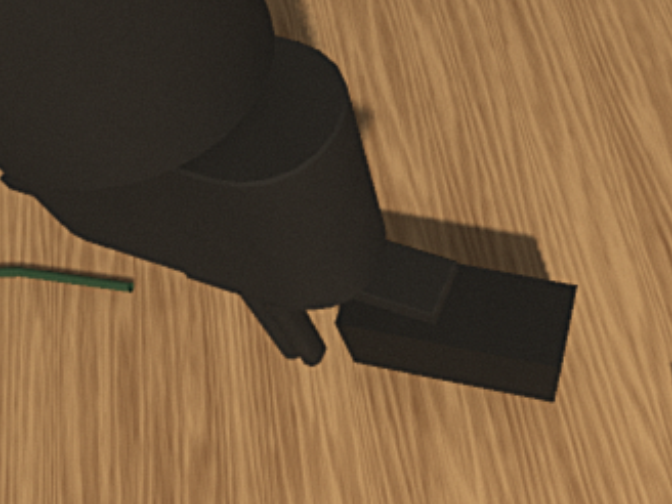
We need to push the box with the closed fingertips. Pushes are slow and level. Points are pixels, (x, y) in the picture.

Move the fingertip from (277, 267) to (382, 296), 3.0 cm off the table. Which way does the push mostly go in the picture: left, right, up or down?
right

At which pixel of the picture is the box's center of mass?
(459, 326)

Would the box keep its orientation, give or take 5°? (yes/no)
yes
